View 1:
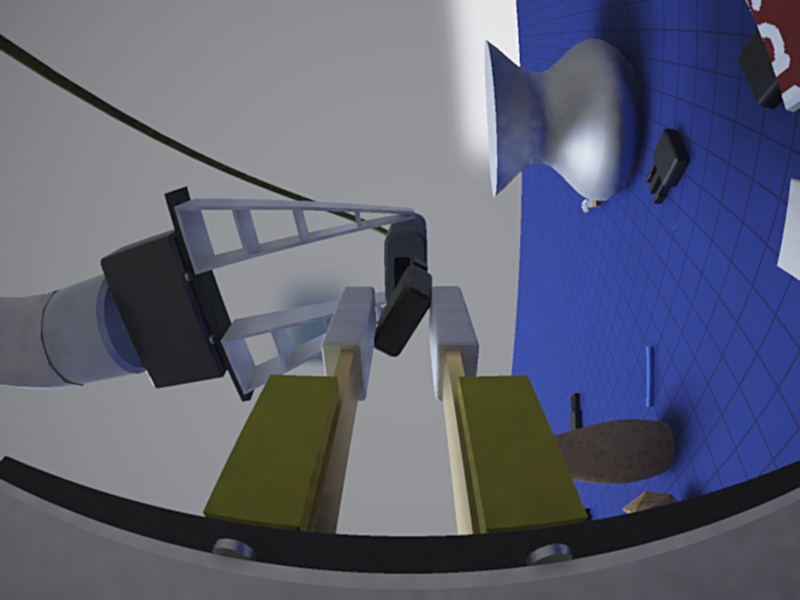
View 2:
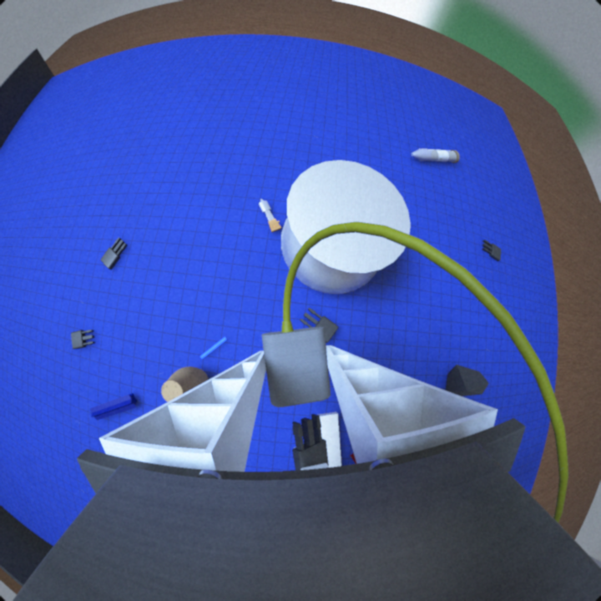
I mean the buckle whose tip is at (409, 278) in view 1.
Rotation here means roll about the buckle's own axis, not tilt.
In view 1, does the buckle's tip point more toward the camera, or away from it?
Away
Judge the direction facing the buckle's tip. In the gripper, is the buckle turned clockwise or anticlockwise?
Anticlockwise
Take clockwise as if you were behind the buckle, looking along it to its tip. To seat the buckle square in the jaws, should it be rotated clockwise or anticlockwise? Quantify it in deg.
29° anticlockwise
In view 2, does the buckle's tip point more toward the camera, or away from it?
Toward
